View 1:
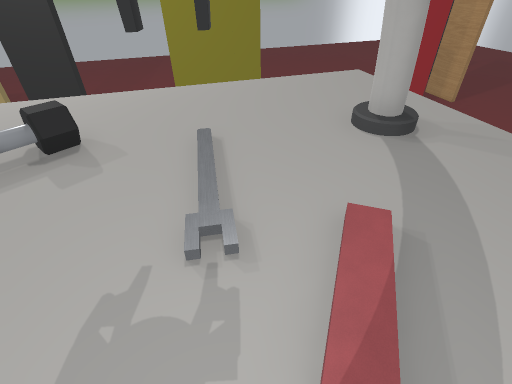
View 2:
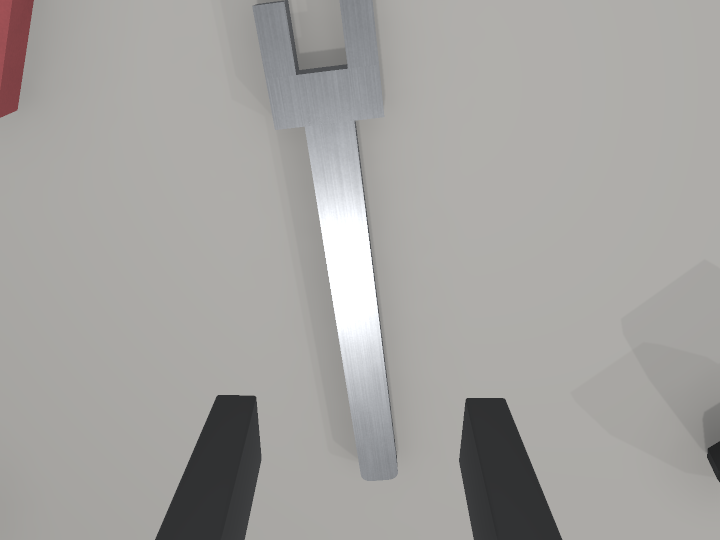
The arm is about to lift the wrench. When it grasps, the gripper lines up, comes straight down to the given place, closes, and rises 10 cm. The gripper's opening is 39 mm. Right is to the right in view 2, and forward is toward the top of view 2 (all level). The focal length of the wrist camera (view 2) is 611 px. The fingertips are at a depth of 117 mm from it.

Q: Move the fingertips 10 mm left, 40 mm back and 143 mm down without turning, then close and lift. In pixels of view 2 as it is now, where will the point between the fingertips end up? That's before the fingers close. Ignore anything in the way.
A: (338, 273)

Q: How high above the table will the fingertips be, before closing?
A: 6 mm

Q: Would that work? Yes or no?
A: Yes

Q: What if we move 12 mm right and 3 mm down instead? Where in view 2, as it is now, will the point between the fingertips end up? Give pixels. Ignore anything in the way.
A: (419, 419)

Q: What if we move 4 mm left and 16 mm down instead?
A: (343, 380)

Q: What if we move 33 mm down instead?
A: (361, 335)
